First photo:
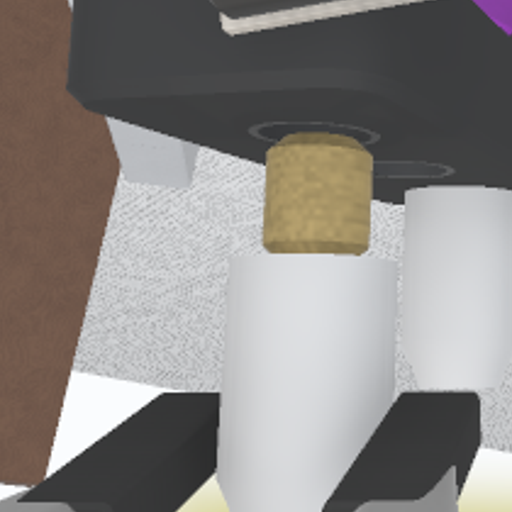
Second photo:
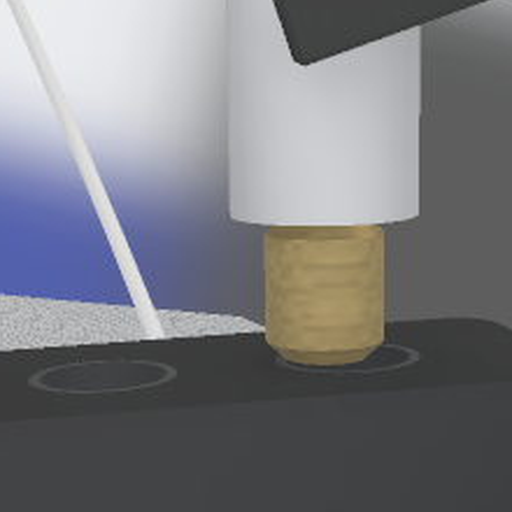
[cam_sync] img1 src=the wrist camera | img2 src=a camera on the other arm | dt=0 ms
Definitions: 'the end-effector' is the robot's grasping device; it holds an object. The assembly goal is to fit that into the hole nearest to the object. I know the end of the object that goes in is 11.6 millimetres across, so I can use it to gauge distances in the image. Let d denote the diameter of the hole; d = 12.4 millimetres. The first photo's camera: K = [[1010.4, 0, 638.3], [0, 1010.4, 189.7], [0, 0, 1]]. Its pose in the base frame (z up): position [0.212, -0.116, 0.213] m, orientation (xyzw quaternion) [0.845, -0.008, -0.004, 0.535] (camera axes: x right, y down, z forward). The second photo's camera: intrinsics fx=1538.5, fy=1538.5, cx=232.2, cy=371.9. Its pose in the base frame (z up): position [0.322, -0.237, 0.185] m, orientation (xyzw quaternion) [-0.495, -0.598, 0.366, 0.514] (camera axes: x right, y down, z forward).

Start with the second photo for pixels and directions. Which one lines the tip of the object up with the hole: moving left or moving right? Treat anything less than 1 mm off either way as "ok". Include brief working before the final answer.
Tip at (325, 356), hole at (347, 357)
Gap along the axis ≈ 0.2 mm
Pushed straight in, it lands at (325, 358)
Its miss has a component of 22.3 px left
Scale that way ≈ 10.17 px/mm
Offset = 22.3 / 10.17 = 2.2 mm
Answer: Right
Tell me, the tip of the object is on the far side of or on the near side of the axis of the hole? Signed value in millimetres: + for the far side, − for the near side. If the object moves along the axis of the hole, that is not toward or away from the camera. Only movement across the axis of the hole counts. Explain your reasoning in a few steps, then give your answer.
The second photo: tip at (325, 356), hole at (347, 357)
The first photo: tip at (321, 140), hole at (315, 134)
Let g be the gap along the axis, d the offset away from the second photo's camera, and s the offset to the right in the second photo
s ≈ -2.2 mm
In the second photo it looks 0.2 mm out along the axis: 0.98 g + 0.21 d = 0.2
In the first photo it looks 0.7 mm across the axis (right is positive): -0.97 d - 0.25 s = 0.7
Solving: g = 0.2 mm, d = -0.2 mm
Answer: -0.2
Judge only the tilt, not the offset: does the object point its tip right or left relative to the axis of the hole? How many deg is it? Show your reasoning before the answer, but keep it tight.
Tip at (325, 356)
20 mm back along its center line: (323, 151)
If it were straight, that would be at (319, 151)
The difference has a component of 4.2 px right
At about 10.46 px/mm, that's 4.2 / 10.46 = 0.4 mm
Its back end leans asin(0.4 / 20) = 1° that way, so its tip points left
Answer: Left, 1°
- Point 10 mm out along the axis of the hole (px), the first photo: (311, 222)
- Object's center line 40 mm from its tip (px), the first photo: (304, 500)
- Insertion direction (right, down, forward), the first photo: [-0.01, -0.99, 0.15]
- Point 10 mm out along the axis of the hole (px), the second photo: (344, 257)
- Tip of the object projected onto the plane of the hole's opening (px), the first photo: (321, 138)
